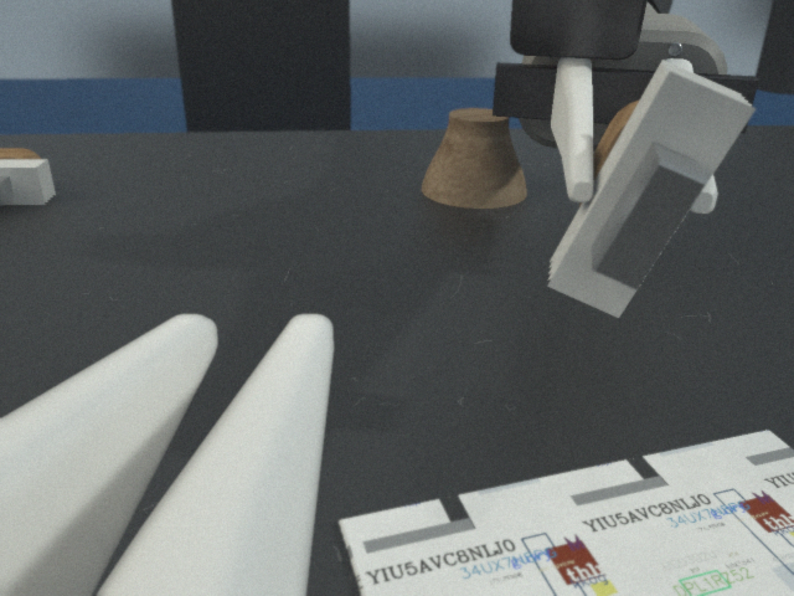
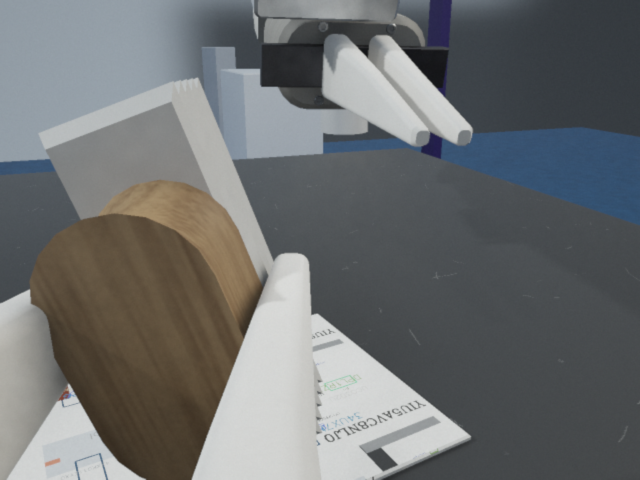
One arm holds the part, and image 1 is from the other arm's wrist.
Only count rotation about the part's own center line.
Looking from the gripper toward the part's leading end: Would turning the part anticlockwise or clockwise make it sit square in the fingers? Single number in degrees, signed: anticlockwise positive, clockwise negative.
-20
